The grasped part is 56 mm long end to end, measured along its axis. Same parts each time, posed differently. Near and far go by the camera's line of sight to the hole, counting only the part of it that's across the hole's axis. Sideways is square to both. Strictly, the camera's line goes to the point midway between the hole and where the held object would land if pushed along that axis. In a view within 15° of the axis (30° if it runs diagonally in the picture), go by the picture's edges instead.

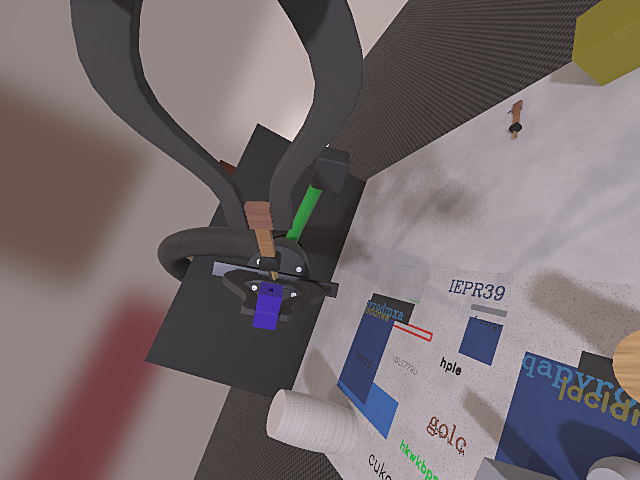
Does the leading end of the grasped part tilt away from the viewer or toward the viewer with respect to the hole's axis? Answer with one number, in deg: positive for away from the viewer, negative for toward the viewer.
28

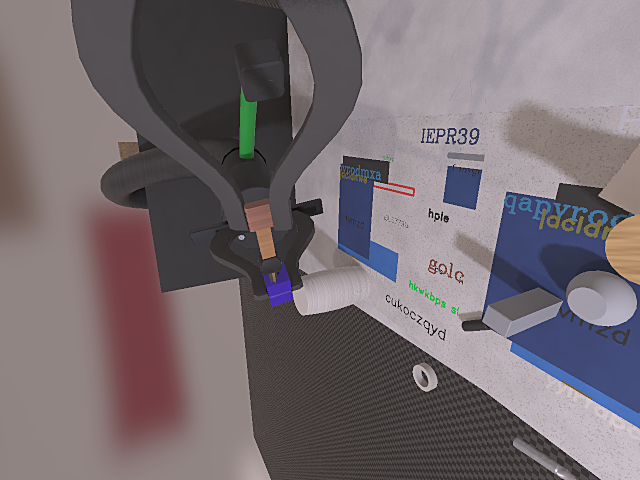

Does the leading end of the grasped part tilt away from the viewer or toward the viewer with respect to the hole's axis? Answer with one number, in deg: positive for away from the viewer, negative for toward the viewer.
-2

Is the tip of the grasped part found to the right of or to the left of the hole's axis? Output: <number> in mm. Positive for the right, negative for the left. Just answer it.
-1.4

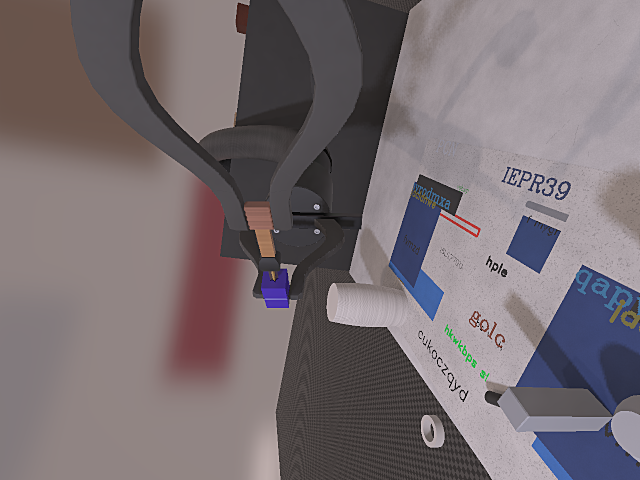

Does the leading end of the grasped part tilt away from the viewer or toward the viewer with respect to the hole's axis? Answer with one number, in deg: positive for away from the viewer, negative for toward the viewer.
0

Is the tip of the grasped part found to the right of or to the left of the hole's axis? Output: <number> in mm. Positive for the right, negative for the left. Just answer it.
0.0

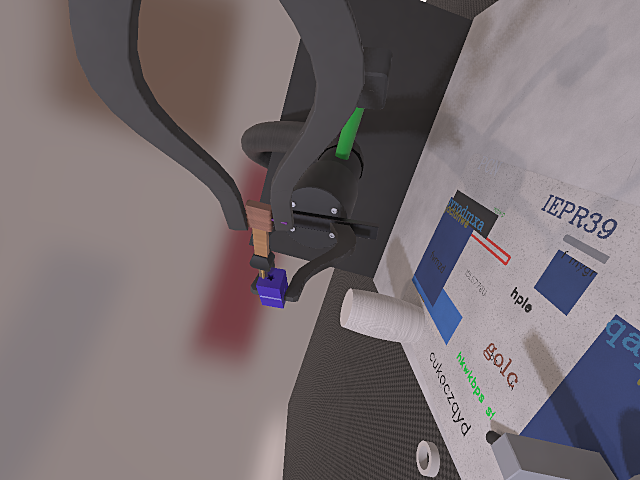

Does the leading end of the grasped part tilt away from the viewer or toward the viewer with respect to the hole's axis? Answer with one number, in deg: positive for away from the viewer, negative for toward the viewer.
3

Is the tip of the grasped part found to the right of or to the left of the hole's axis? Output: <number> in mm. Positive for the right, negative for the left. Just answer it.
-3.6

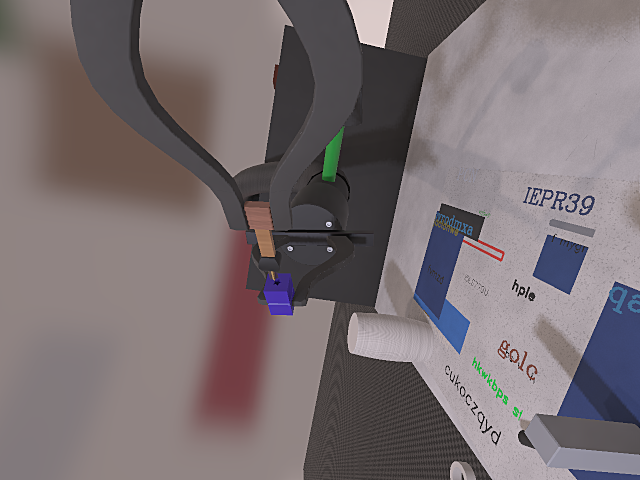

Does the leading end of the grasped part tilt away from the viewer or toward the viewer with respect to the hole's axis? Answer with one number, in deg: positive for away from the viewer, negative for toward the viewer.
9

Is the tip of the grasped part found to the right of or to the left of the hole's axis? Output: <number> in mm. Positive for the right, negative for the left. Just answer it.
-1.0

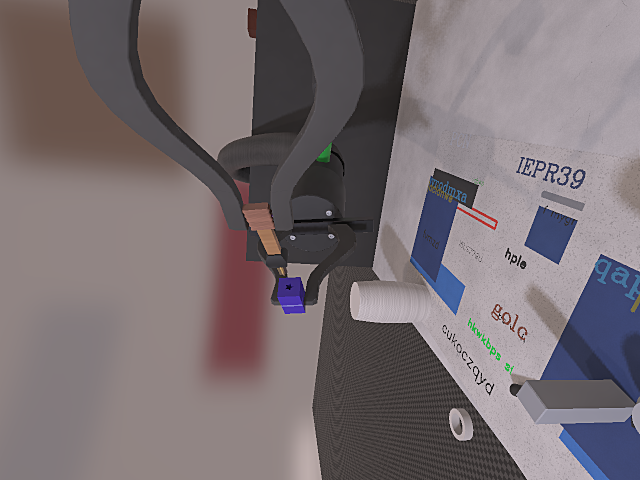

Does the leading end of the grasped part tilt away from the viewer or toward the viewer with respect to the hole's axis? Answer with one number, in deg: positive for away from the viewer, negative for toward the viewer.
3

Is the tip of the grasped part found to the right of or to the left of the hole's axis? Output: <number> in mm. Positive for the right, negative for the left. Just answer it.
0.0

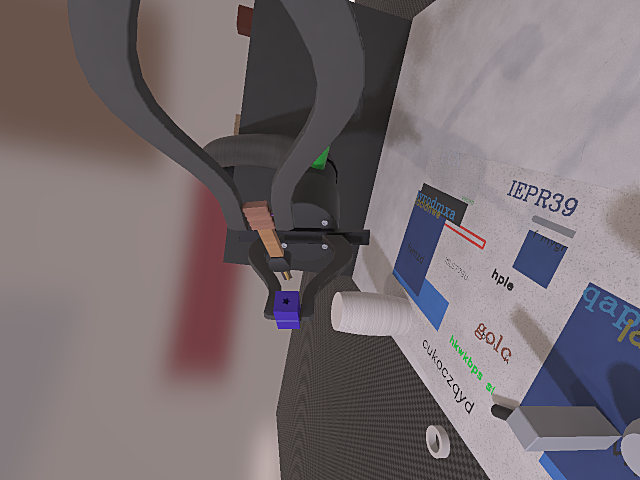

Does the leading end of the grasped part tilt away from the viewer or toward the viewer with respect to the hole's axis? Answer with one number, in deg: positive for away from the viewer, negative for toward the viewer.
-3

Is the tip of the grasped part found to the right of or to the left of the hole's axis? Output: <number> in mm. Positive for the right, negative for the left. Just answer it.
3.3
